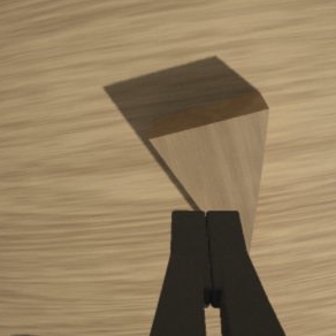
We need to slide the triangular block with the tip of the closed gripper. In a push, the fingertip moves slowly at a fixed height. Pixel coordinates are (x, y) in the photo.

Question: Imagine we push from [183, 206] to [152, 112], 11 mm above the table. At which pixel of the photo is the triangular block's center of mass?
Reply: [221, 169]

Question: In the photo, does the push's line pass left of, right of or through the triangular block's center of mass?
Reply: Left of it

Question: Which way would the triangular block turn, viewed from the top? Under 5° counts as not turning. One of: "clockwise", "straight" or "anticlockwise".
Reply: clockwise
